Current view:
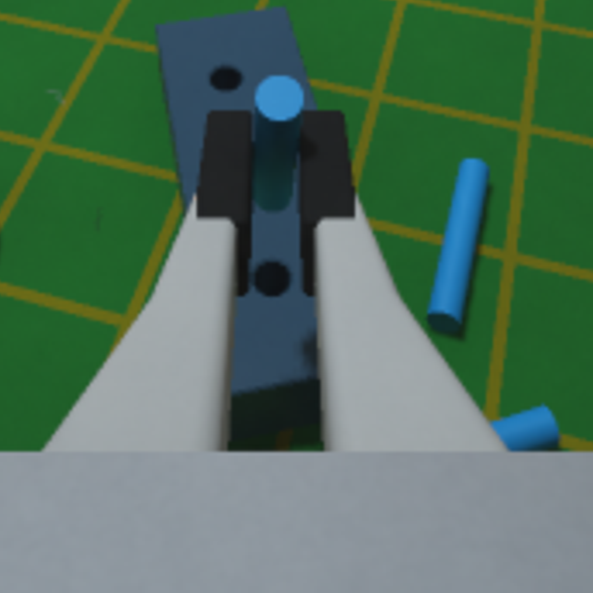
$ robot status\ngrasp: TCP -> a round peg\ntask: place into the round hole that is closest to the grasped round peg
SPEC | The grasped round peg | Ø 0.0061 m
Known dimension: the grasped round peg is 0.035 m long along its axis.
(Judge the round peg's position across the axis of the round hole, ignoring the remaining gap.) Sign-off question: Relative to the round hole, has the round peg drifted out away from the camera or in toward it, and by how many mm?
In toward the camera, 7.0 mm
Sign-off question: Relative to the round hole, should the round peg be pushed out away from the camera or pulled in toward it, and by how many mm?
Out away from the camera, 7.0 mm
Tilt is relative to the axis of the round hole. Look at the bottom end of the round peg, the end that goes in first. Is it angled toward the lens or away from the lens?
away
